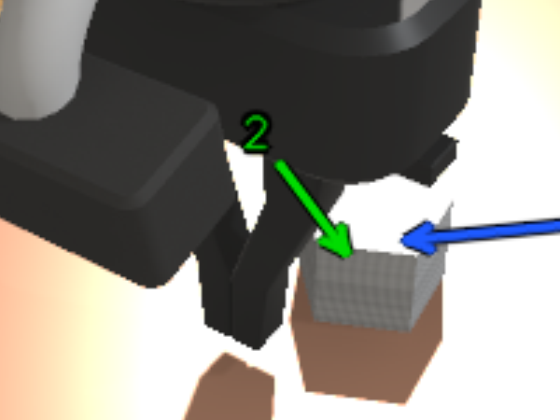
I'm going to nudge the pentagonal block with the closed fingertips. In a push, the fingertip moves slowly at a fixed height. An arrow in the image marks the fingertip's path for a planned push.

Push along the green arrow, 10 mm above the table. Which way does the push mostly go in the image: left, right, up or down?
down

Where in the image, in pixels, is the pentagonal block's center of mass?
(371, 244)

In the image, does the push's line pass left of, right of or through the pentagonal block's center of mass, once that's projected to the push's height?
Left of it

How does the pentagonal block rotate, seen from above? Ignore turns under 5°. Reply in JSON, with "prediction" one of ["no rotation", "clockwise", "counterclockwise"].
{"prediction": "counterclockwise"}
